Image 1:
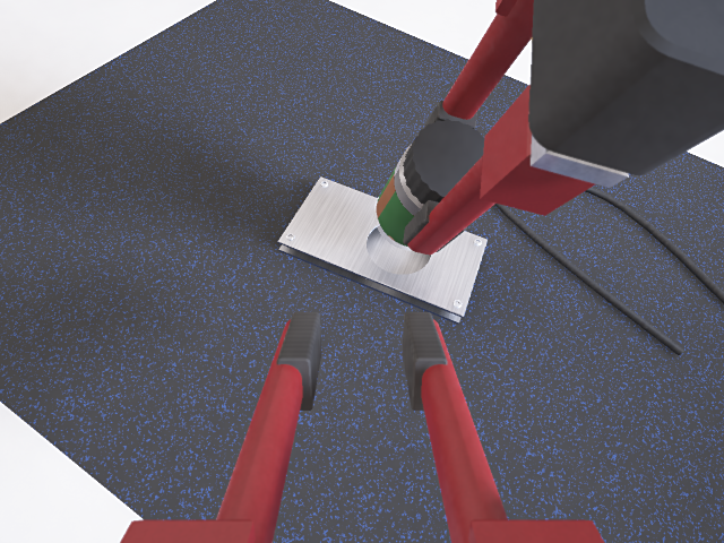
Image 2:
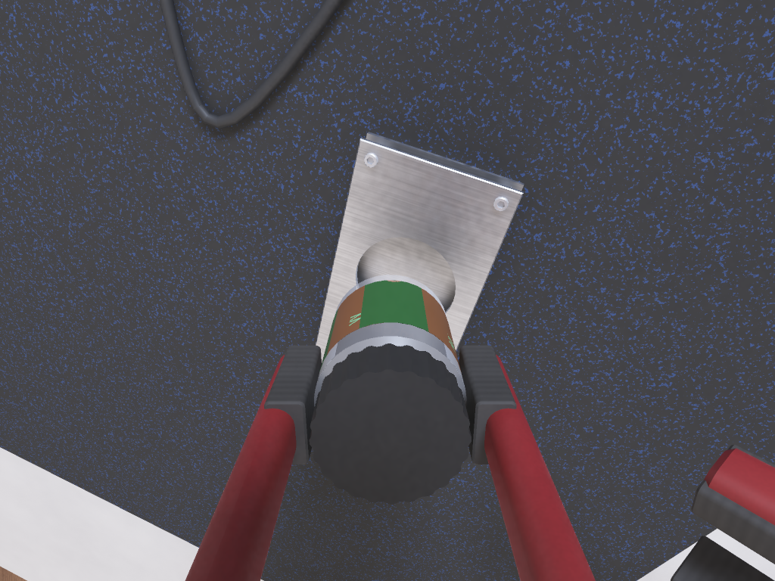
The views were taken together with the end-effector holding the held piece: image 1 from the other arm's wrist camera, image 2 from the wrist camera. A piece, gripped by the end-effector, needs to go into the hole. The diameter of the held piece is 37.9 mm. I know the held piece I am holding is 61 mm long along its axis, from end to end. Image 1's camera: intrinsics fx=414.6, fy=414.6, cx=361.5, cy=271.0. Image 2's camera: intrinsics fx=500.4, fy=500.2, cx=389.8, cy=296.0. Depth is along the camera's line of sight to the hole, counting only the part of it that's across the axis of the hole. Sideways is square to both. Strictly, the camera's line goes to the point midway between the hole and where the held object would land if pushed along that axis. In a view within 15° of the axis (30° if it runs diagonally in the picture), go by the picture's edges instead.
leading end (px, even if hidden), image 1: (407, 218)
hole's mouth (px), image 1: (399, 246)
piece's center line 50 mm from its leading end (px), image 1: (444, 172)
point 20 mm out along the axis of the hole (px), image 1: (405, 225)
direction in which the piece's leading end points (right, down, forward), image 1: [-0.21, 0.26, 0.94]
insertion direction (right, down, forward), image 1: [-0.09, 0.51, 0.85]
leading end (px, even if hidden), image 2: (390, 326)
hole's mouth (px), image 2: (404, 284)
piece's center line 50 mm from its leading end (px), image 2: (390, 412)
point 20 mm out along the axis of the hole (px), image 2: (391, 311)
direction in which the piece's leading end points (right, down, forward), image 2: [0.00, -0.36, 0.93]
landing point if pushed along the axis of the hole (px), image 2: (408, 285)
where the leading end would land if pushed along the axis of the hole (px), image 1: (398, 248)
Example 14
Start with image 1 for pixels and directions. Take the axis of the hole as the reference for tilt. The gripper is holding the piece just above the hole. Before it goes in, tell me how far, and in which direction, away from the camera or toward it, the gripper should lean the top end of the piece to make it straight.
13 degrees, away from the camera
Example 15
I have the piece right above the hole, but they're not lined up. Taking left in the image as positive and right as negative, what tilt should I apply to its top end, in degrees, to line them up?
11°
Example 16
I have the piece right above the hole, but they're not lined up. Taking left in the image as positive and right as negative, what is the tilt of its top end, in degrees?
-11°
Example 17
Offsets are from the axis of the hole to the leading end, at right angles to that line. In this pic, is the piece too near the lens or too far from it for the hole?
Too near
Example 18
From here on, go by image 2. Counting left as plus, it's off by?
-1.6 mm
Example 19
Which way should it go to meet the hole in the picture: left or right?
Left
